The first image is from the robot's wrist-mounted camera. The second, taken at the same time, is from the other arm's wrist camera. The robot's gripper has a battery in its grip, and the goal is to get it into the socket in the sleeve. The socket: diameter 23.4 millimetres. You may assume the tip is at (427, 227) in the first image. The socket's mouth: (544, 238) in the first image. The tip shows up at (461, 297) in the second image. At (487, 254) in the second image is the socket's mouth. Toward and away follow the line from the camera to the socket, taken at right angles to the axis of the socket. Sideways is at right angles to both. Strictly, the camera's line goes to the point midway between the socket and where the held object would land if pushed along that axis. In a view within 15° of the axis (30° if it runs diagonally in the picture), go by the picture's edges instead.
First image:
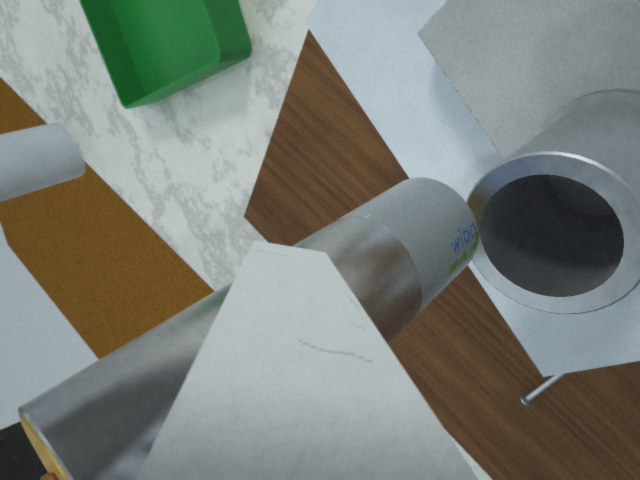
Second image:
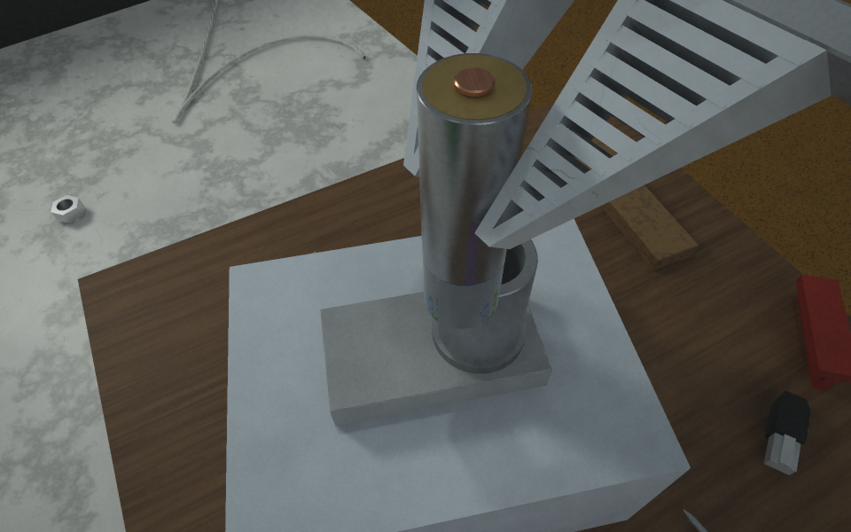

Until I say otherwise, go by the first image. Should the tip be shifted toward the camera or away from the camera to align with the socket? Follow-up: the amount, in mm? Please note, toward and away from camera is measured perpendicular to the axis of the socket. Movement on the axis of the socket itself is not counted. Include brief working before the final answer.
The first image: tip at (427, 227), socket at (544, 238)
The second image: tip at (461, 297), socket at (487, 254)
Let g be the gap along the axis, d the offset away from the first image's camera, and s the offset downward in the first image
s ≈ -16.1 mm
In the first image it looks 10.3 mm out along the axis: 0.48 g + 0.86 d + 0.17 s = 10.3
In the second image it looks -12.7 mm out along the axis: 0.61 g - 0.65 d + 0.45 s = -12.7
Solving: g = 4.5 mm, d = 12.6 mm
So: 12.6 mm toward
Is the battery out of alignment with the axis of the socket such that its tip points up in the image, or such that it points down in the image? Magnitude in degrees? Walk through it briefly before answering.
Tip at (427, 227)
50 mm back along its center line: (232, 377)
If it were straight, that would be at (232, 377)
The difference has a component of 0.0 px down in the image
At about 7.95 px/mm, that's 0.0 / 7.95 = 0.0 mm
Its back end leans asin(0.0 / 50) = 0° that way
So: 0°
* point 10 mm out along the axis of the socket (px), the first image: (525, 262)
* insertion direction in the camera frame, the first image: [0.65, -0.40, 0.65]
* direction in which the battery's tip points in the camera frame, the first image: [0.65, -0.40, 0.65]
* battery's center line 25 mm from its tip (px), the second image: (464, 241)
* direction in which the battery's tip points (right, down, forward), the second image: [0.01, 0.59, 0.81]
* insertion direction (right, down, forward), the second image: [0.01, 0.59, 0.81]
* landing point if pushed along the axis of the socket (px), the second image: (460, 305)
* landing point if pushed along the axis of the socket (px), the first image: (438, 219)
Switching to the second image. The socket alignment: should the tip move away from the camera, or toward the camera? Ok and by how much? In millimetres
19.4 mm away
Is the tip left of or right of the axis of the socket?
left
